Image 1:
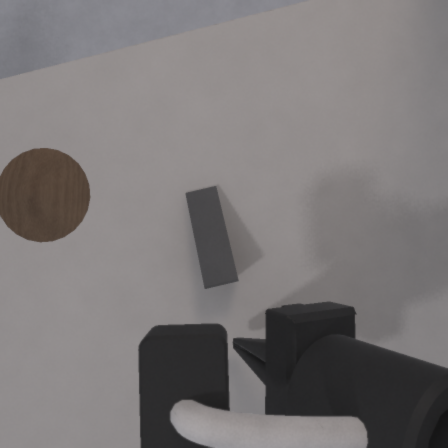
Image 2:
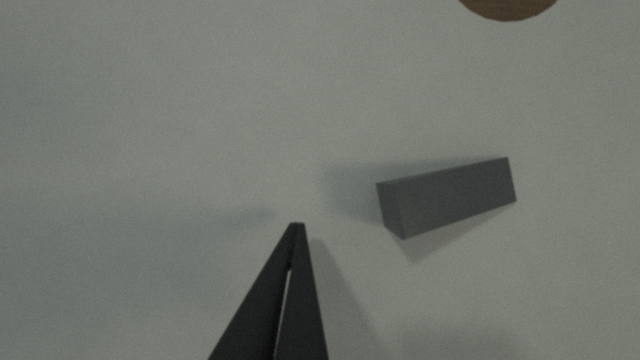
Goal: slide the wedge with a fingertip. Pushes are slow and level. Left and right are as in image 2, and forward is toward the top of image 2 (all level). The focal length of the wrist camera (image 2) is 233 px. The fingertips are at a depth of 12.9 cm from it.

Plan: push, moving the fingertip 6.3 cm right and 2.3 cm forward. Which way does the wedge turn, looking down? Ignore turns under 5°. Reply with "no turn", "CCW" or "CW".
CW

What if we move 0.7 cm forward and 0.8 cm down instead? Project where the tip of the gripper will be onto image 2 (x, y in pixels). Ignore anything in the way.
(299, 210)

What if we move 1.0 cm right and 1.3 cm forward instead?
(316, 203)

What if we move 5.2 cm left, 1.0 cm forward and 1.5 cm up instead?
(189, 210)

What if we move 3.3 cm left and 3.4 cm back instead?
(239, 286)

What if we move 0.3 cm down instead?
(298, 224)
